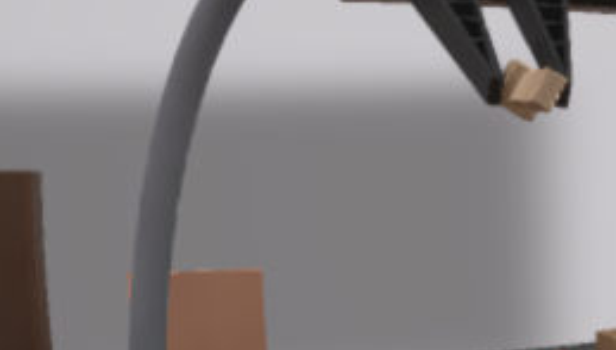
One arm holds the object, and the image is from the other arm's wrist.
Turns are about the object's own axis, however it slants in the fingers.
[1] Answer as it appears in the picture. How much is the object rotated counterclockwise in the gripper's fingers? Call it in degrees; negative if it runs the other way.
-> -29
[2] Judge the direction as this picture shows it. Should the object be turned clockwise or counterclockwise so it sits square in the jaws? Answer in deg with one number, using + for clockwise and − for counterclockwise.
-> -29
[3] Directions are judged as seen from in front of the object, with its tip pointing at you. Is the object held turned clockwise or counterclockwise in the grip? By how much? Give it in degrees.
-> 29 deg clockwise
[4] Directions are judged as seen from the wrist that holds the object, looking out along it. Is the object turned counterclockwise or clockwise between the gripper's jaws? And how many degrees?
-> 29 deg counterclockwise
